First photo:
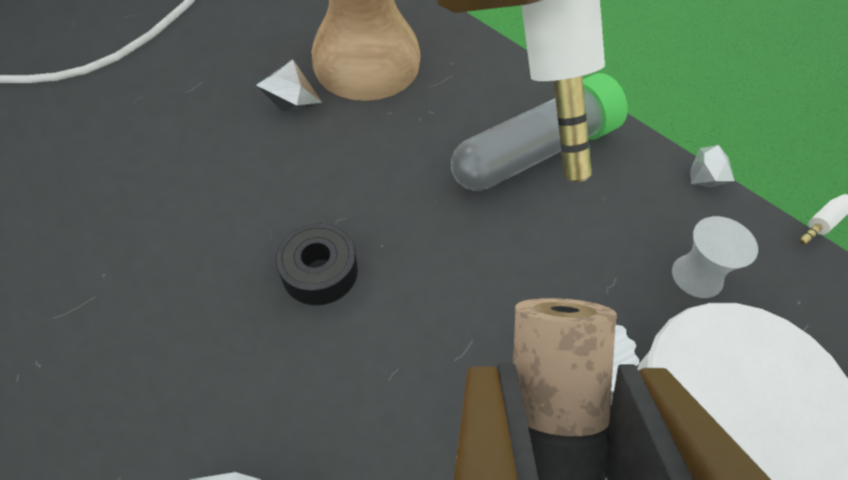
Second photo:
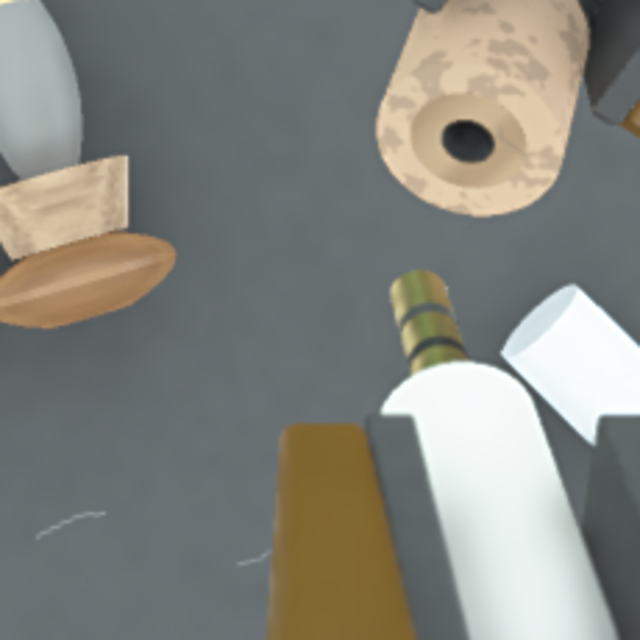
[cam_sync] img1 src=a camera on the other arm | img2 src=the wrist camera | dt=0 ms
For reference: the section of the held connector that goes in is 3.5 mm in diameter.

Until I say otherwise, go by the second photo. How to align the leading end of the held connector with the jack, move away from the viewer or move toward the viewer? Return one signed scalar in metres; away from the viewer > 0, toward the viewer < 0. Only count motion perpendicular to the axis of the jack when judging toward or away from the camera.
0.0011
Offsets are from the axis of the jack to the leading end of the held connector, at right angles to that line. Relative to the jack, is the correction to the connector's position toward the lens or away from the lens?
Away from the lens
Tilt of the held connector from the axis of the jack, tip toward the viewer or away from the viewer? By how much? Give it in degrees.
away, 13 degrees
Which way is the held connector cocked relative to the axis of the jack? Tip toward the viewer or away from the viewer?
away
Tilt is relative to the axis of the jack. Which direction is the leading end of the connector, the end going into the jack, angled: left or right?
left
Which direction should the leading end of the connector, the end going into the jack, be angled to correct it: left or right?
right
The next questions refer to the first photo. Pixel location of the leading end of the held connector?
(578, 178)
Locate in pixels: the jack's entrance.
(565, 309)
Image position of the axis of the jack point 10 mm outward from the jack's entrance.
(568, 237)
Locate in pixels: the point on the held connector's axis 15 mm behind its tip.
(566, 62)
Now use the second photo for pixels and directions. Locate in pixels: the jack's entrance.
(467, 141)
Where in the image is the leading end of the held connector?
(417, 288)
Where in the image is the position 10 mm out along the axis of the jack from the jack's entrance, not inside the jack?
(440, 226)
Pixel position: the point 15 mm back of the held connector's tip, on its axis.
(460, 439)
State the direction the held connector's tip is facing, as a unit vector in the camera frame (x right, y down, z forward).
[0.01, -0.41, 0.91]
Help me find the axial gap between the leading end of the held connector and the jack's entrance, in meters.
0.0179 m
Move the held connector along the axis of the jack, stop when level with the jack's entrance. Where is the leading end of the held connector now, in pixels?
(468, 128)
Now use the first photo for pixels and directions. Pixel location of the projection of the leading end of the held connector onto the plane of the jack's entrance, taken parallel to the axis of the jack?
(570, 311)
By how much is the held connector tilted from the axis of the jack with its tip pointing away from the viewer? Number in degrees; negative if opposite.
20
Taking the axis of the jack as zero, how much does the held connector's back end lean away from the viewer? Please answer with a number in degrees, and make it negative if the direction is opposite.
-20
